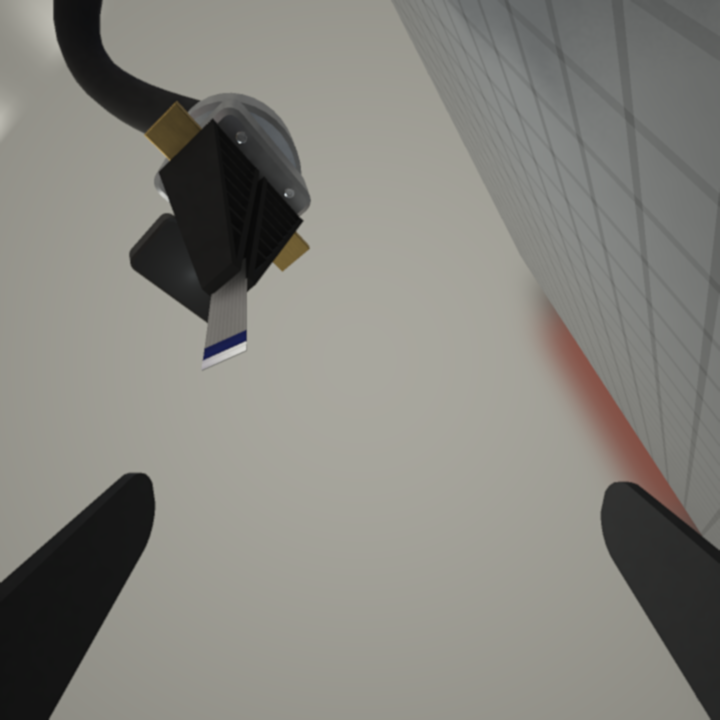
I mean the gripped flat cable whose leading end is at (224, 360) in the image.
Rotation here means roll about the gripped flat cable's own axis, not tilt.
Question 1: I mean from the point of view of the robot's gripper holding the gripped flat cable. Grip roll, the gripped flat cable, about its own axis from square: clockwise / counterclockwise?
Counterclockwise
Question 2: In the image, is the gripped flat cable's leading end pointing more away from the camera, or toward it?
Toward
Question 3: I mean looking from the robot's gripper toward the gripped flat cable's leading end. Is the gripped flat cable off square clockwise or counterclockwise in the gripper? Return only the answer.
Counterclockwise
